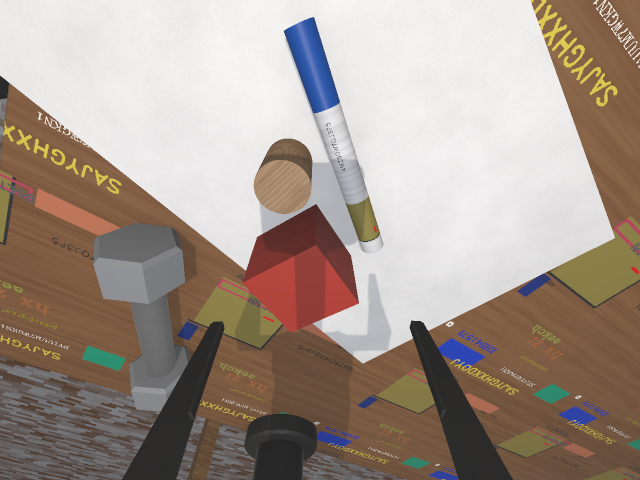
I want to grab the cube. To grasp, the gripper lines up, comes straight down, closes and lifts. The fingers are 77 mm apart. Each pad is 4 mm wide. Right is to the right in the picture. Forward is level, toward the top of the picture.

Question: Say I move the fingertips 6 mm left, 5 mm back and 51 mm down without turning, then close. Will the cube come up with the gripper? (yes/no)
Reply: no

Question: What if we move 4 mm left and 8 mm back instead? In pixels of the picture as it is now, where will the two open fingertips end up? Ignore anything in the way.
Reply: [217, 337] and [397, 336]

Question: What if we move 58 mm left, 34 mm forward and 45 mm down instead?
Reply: [114, 203] and [276, 203]

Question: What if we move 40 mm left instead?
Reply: [126, 325] and [314, 324]

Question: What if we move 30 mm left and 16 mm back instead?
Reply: [162, 349] and [337, 348]
